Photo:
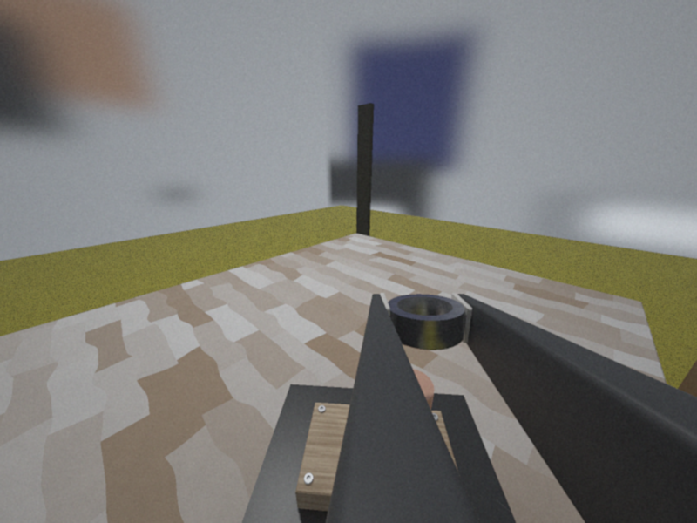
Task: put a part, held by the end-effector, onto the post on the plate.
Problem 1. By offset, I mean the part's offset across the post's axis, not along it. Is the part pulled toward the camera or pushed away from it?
pulled
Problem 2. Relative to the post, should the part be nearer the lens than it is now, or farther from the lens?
Farther
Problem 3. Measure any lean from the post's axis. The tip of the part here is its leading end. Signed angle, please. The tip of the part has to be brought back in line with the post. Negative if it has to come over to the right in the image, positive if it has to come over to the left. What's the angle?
6.2°
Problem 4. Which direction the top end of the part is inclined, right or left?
It is inclined to the left.
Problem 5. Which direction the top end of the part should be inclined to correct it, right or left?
It should be inclined to the right.
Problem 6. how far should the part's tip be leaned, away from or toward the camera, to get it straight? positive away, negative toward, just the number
+10.0°
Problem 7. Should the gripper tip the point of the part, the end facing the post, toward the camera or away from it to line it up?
Away from it
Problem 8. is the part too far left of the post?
no
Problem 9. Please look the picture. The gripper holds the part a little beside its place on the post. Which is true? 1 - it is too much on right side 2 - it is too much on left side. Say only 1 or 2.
1
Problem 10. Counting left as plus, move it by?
1.9 mm
